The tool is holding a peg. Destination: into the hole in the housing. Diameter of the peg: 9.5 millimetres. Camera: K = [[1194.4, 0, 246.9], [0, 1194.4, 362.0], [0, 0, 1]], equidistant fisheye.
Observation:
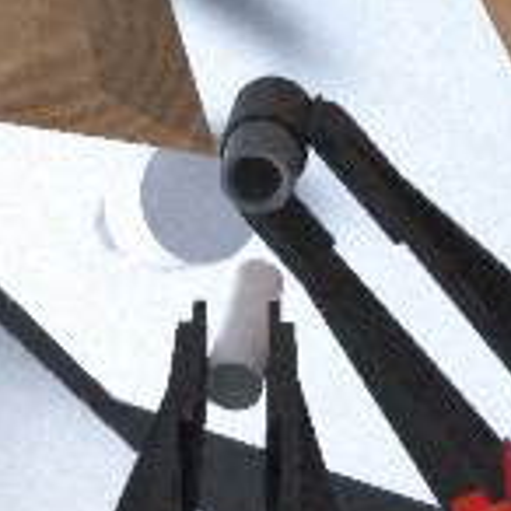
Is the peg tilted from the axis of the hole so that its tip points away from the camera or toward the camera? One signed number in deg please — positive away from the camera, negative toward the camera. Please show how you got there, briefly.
Tip at [257, 281]
30 mm back along its center line: [234, 380]
If it were straight, that would be at [233, 387]
The difference has a component of 6.1 px toward the camera
At about 4.88 px/mm, that's 6.1 / 4.88 = 1.2 mm
Its rear end leans asin(1.2 / 30) = 2° that way, so its tip points away from the camera
Answer: 2

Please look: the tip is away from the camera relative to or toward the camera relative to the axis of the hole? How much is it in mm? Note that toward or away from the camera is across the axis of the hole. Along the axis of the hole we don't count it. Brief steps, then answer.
Tip at [257, 281], hole at [256, 180]
Gap along the axis ≈ 27.0 mm
Pushed straight in, it lands at [274, 205]
Its miss has a component of 20.7 px away from the camera
Scale that way ≈ 4.39 px/mm
Offset = 20.7 / 4.39 = 4.7 mm
Answer: Away, 4.7 mm

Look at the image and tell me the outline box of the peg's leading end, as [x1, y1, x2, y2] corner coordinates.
[231, 258, 284, 304]

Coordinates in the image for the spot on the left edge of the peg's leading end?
[231, 275]

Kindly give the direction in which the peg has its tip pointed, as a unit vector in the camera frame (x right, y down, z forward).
[0.13, -0.57, 0.81]

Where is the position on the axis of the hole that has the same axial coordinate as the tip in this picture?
[237, 254]

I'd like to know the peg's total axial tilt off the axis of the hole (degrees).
2°
